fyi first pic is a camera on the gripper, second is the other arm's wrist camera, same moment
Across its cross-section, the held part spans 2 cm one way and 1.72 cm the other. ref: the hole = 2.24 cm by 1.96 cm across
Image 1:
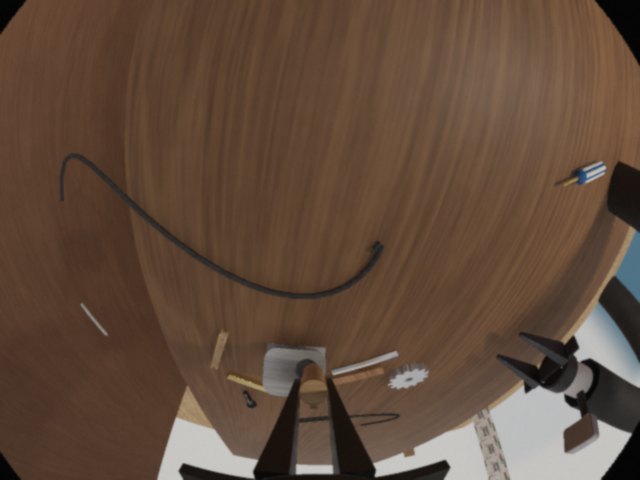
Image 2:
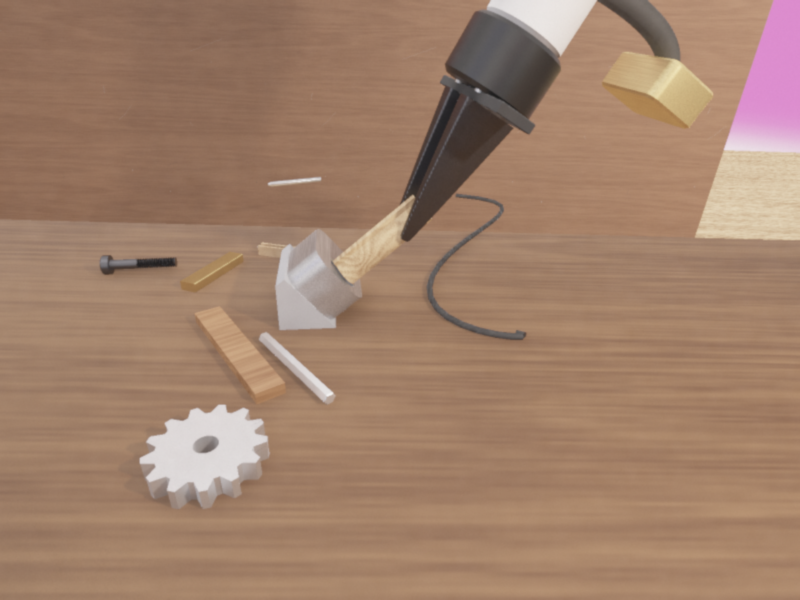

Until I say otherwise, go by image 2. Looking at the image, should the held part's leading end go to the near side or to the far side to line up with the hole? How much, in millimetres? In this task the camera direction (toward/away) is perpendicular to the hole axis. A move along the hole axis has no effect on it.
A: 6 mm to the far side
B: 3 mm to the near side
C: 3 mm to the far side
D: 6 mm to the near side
A

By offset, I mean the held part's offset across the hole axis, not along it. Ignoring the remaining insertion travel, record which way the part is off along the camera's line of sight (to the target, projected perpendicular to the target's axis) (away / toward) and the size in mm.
Toward, 6 mm

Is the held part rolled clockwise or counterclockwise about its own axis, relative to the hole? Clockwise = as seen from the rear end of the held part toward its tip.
Counterclockwise

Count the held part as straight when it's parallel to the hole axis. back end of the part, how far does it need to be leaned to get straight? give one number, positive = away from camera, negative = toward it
-3°
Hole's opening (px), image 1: (306, 369)
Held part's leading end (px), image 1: (313, 372)
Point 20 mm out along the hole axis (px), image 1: (307, 374)
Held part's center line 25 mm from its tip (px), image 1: (313, 378)
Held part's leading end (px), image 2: (345, 273)
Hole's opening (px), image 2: (344, 273)
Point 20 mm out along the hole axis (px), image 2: (367, 255)
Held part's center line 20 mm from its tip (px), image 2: (368, 254)
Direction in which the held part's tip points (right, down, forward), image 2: [-0.78, 0.61, 0.16]
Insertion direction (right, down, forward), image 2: [-0.78, 0.59, 0.21]
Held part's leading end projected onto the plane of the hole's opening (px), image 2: (342, 275)
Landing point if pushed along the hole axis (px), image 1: (313, 372)
